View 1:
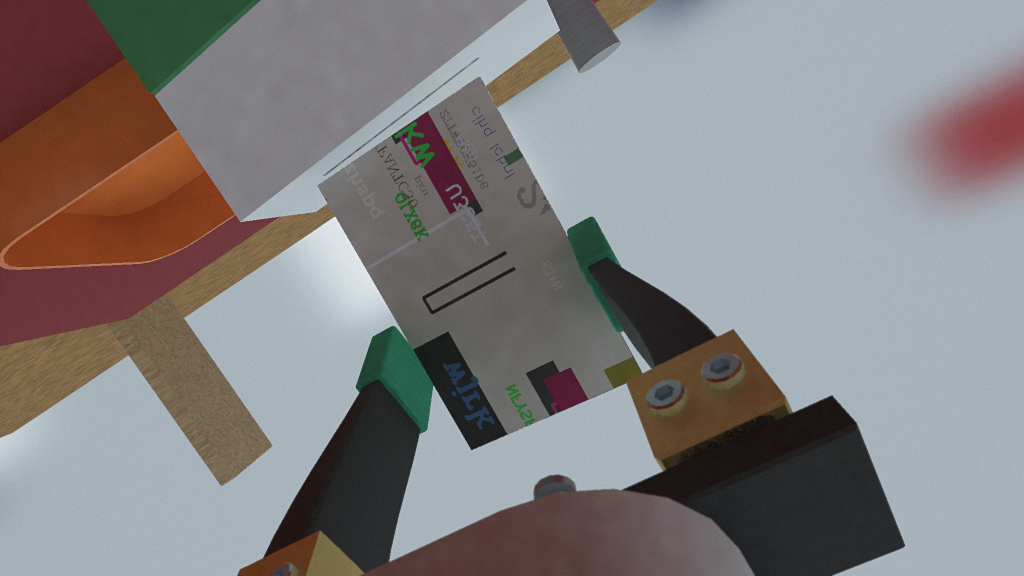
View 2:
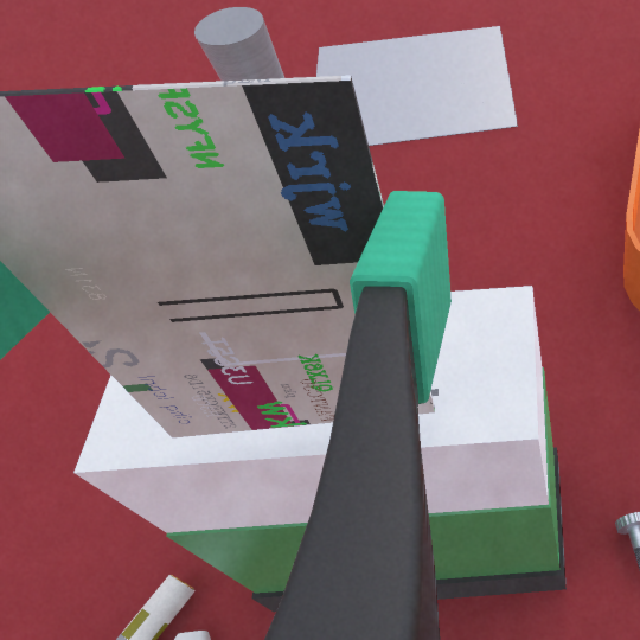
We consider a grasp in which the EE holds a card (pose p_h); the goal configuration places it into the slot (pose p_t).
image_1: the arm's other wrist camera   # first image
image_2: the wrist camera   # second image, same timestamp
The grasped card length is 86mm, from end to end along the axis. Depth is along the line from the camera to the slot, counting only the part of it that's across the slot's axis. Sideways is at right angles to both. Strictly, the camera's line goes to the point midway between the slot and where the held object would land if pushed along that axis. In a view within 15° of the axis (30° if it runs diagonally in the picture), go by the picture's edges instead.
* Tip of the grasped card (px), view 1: (394, 133)
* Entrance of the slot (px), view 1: (397, 119)
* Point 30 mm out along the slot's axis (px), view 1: (457, 212)
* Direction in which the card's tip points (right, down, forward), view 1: [-0.49, -0.87, -0.08]
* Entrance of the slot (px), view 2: (316, 401)
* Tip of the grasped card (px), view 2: (306, 423)
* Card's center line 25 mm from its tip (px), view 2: (270, 362)
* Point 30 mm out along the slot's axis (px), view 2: (265, 327)
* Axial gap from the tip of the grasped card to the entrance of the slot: 4.6 mm
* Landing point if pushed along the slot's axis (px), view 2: (313, 433)
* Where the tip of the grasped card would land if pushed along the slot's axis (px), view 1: (384, 118)
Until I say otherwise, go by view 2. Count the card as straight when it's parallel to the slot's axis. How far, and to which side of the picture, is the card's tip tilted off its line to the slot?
3° to the left
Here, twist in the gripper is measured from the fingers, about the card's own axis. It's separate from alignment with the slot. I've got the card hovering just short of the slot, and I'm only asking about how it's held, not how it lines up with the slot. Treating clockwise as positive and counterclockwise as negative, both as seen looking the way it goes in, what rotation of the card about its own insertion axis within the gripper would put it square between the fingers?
8°
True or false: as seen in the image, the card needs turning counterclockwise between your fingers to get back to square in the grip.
False
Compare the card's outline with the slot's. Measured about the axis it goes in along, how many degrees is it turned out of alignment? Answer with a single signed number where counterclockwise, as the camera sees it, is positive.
+4 degrees
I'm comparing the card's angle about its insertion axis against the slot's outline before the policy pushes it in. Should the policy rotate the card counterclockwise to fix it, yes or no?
No.
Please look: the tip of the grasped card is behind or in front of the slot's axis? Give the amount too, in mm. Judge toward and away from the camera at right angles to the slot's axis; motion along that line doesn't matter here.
6.6 mm in front
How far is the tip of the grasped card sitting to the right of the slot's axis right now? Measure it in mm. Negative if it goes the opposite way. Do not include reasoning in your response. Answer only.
-4.2
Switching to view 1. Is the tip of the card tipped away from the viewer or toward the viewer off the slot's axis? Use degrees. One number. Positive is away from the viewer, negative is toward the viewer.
-1
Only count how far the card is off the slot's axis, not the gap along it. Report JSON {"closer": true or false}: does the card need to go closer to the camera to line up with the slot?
{"closer": false}
